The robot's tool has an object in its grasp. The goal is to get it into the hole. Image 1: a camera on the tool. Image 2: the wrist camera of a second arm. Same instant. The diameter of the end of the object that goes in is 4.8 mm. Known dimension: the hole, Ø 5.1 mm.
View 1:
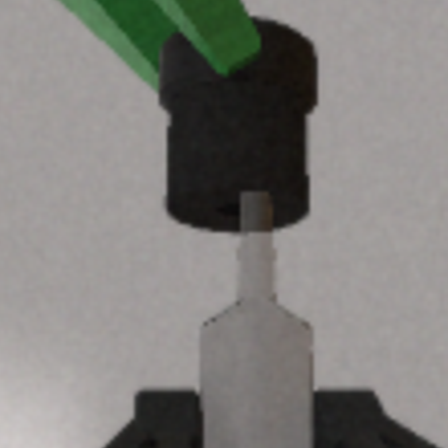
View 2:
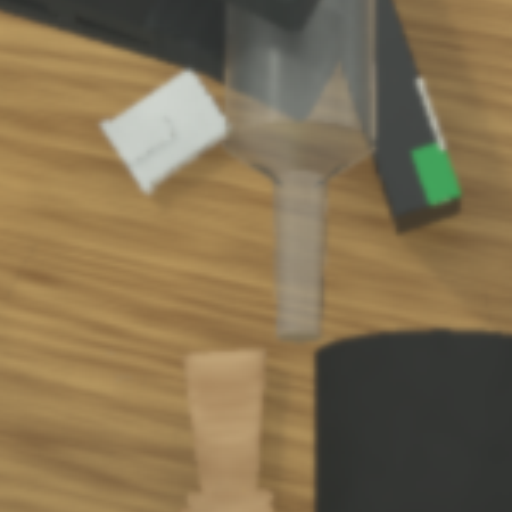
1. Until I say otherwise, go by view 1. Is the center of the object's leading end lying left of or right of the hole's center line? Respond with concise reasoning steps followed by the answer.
Leading end at [256, 195], hole at [237, 210]
Gap along the axis ≈ 1.8 mm
Pushed straight in, it lands at [256, 182]
Its miss has a component of 18.8 px right
Scale that way ≈ 7.78 px/mm
Offset = 18.8 / 7.78 = 2.4 mm
So: Right
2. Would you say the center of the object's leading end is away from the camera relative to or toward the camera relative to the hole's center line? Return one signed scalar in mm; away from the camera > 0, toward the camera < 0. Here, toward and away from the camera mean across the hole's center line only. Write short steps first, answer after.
View 1: leading end at [256, 195], hole at [237, 210]
View 2: leading end at [299, 337], hole at [431, 353]
Let g be the gap along the axis, d the offset away from view 1's camera, and s the offset to the right in view 1
s ≈ 2.4 mm
In view 1 it looks -1.8 mm out along the axis: 0.94 g + 0.33 d = -1.8
In view 2 it looks -10.8 mm across the axis (right is positive): 0.99 d - 0.11 s = -10.8
Solving: g = 1.8 mm, d = -10.6 mm
So: -10.6
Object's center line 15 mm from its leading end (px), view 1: [256, 315]
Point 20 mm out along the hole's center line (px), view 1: [236, 362]
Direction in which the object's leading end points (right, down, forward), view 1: [0.03, -0.88, 0.47]
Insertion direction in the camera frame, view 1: [0.03, -0.88, 0.47]
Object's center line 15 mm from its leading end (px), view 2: [300, 163]
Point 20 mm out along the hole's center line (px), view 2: [424, 119]
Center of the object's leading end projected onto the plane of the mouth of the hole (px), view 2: [299, 359]
